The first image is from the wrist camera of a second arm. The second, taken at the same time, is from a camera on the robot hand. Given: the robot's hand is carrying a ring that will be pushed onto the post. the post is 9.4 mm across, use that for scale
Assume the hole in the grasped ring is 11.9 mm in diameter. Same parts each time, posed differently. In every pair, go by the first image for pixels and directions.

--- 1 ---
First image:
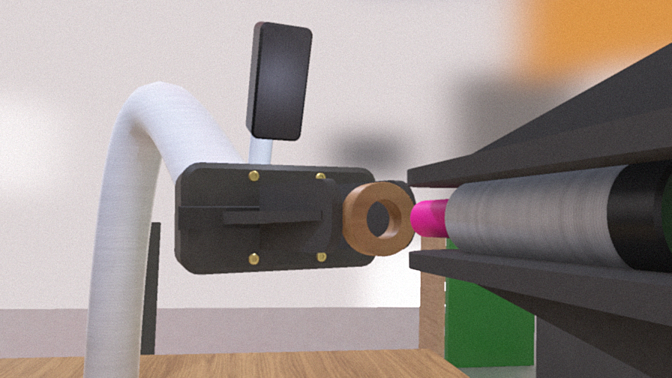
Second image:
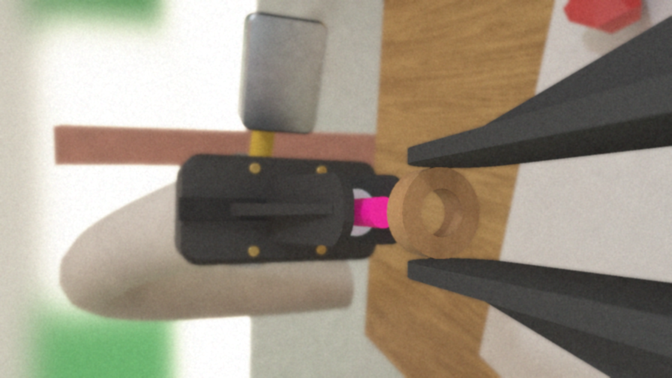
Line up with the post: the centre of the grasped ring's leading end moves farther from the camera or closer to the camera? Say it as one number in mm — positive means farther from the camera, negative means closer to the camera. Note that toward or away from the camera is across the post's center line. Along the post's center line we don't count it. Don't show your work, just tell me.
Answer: 0.0
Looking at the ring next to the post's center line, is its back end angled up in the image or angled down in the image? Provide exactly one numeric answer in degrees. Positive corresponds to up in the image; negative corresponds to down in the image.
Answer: 0

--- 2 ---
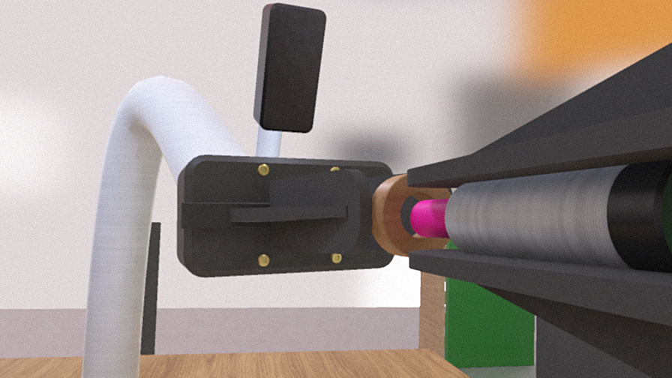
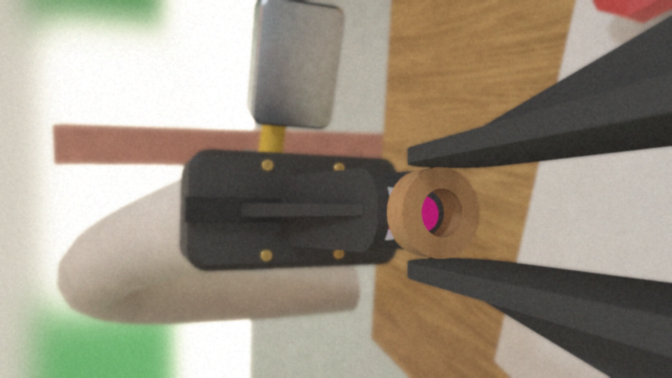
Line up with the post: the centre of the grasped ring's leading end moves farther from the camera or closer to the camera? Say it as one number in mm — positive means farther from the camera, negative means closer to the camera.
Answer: +0.3
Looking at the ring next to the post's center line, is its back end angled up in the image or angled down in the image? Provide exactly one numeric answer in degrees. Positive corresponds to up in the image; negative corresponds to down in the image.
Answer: 0
